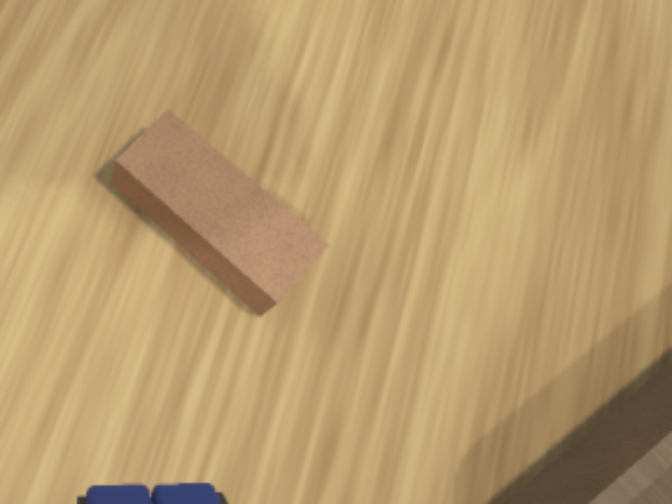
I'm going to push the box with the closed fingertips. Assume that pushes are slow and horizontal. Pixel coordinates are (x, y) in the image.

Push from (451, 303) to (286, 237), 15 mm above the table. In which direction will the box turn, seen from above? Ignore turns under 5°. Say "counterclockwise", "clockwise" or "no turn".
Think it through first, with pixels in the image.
In the image, it goes mostly left.
The center of mass is at (213, 212). Projected to the push's height, it's at (216, 208).
The push's line passes through the center of mass.
Pushing left, through the center of mass, slides it with almost no turn.
Answer: no turn
